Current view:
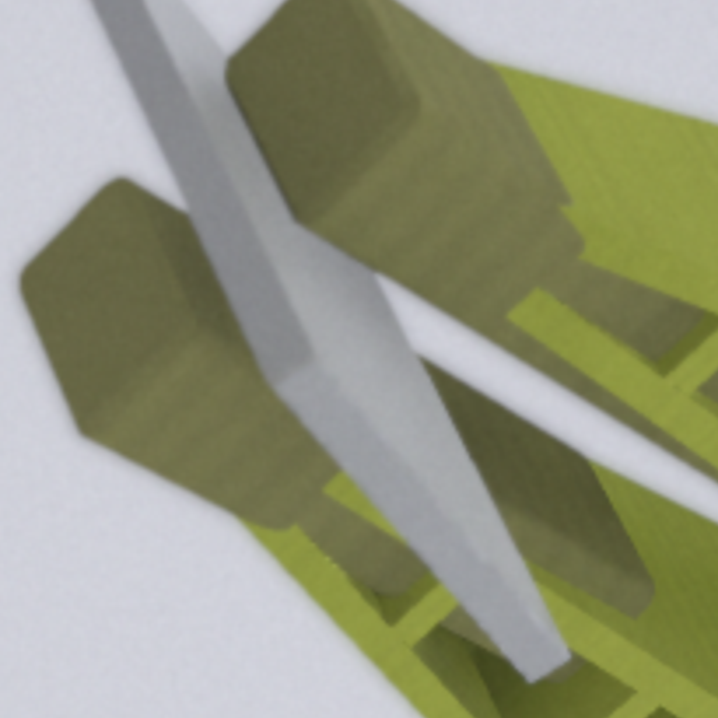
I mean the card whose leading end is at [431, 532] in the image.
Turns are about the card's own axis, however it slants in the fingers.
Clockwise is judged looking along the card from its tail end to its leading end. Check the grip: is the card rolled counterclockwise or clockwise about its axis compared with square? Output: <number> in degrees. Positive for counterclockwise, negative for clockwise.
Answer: 14.9
